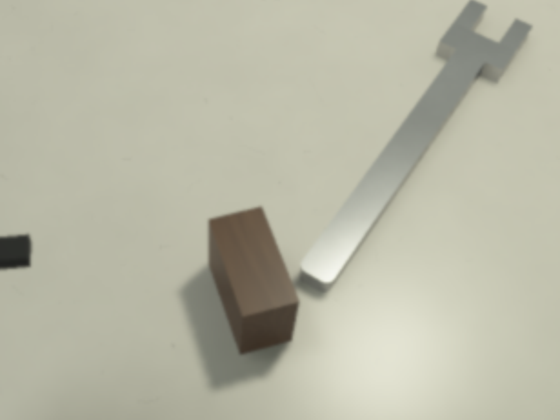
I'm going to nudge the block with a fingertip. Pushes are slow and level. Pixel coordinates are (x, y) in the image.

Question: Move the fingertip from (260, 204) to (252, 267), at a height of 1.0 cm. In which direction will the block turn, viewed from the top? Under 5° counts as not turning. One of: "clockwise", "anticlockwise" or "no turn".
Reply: no turn
